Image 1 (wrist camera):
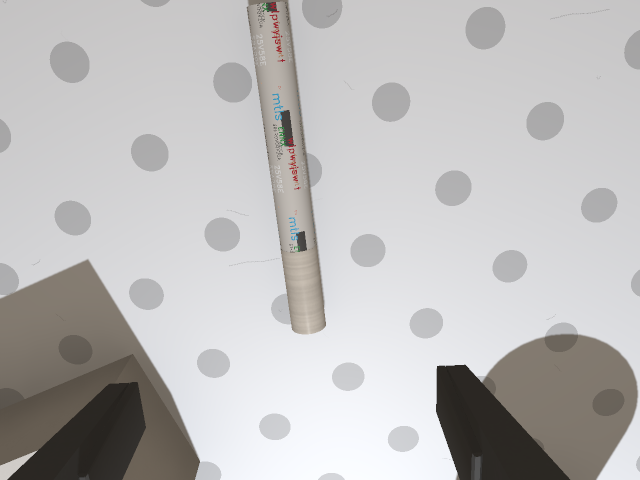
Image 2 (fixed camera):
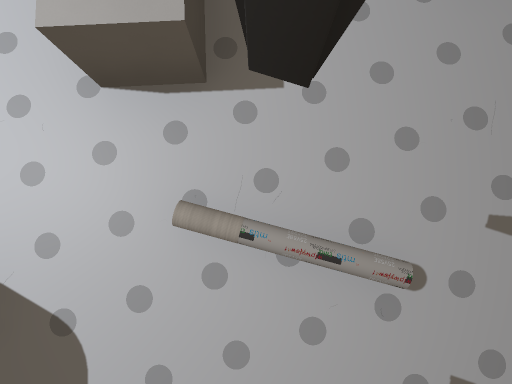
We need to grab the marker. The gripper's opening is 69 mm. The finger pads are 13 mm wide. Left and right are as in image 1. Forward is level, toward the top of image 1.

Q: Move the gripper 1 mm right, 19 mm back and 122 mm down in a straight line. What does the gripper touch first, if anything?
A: Nothing
